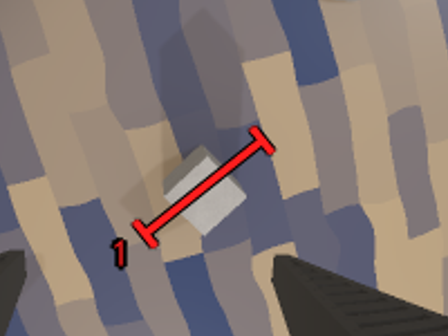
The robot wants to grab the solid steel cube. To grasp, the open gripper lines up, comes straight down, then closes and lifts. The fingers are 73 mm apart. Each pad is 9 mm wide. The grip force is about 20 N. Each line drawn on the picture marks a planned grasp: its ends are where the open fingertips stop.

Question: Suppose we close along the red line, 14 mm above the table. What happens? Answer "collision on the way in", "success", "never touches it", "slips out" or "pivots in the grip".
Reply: success
